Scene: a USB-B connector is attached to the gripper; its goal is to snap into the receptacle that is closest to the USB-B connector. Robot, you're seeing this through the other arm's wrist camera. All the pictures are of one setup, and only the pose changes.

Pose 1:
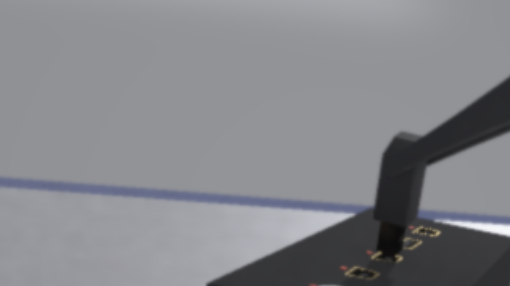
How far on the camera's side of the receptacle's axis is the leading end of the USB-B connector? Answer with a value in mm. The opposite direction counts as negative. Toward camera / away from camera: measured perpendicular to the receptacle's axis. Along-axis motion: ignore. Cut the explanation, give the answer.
-2.4
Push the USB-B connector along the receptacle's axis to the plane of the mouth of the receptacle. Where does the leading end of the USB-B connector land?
(388, 255)
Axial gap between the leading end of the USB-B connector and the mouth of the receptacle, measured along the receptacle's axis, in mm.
2.0 mm

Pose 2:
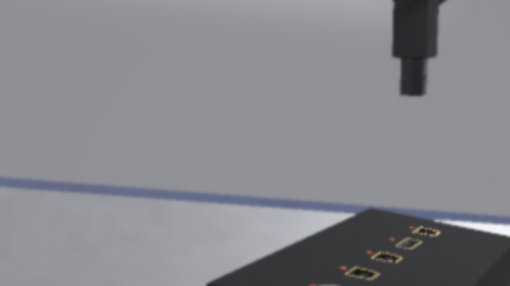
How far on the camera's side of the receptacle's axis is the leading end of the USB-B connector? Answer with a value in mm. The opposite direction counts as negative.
-5.7
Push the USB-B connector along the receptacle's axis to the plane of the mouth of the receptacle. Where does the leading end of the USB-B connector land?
(392, 253)
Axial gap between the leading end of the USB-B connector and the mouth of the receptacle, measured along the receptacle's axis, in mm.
54.6 mm

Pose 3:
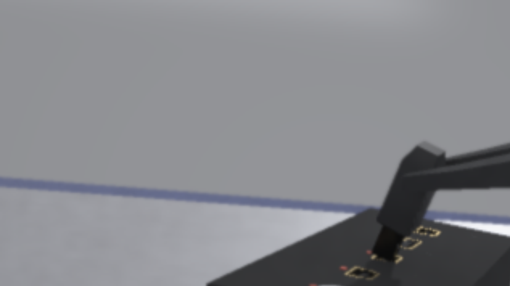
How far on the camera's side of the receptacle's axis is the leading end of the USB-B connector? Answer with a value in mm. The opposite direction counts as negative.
1.8
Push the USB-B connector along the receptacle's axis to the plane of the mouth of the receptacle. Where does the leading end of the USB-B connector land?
(383, 258)
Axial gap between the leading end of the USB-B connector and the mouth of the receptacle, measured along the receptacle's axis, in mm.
1.3 mm

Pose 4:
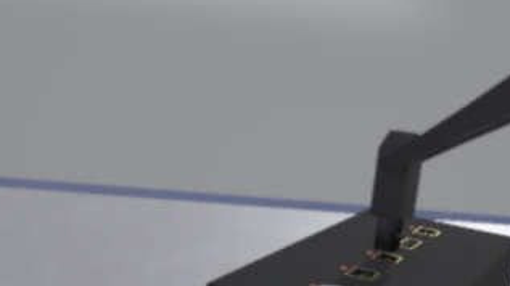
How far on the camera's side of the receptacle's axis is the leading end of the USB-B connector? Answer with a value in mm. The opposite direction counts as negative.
-4.1
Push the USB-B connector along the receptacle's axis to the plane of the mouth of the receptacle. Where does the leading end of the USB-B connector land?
(386, 254)
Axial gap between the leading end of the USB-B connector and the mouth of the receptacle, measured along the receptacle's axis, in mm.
1.7 mm

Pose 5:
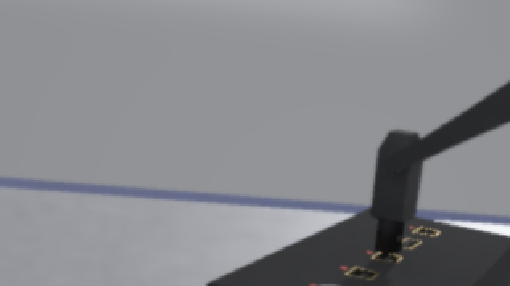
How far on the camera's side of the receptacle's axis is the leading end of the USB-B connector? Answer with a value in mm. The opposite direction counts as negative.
0.0
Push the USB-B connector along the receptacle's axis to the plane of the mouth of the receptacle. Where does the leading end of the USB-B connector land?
(387, 257)
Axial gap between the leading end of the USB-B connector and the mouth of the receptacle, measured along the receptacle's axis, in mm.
2.4 mm

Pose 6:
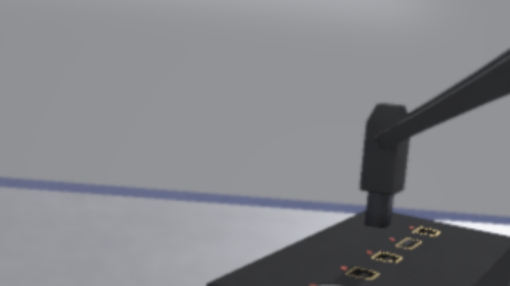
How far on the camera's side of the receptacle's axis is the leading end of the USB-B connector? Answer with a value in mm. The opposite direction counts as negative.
-1.3
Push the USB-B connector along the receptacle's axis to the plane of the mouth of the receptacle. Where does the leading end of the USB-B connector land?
(374, 254)
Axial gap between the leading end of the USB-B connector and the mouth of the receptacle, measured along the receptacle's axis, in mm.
10.5 mm

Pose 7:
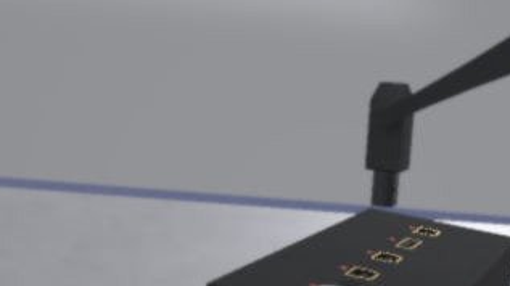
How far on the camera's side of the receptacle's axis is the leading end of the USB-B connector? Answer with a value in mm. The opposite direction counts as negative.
-1.5
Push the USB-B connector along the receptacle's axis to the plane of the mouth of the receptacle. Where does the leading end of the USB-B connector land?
(378, 255)
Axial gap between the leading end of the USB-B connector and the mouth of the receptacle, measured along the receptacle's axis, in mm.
17.6 mm

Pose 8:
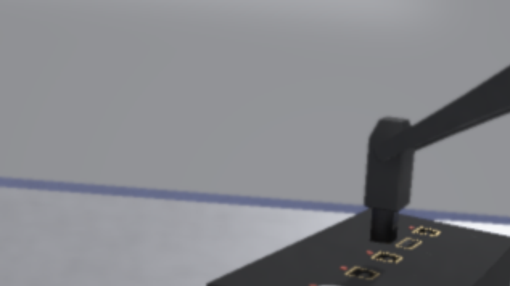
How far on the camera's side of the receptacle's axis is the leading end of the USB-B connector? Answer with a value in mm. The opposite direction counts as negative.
3.2
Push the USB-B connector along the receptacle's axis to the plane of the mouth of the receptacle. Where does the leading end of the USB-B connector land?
(381, 259)
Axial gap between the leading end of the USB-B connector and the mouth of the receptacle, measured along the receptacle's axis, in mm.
6.7 mm
